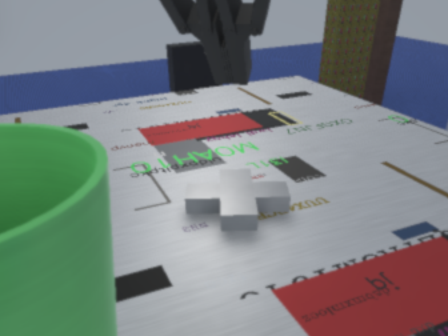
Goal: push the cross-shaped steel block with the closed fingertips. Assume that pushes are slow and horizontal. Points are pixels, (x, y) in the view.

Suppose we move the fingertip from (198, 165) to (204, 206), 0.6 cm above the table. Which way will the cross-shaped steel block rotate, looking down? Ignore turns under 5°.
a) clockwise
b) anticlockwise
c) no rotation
b
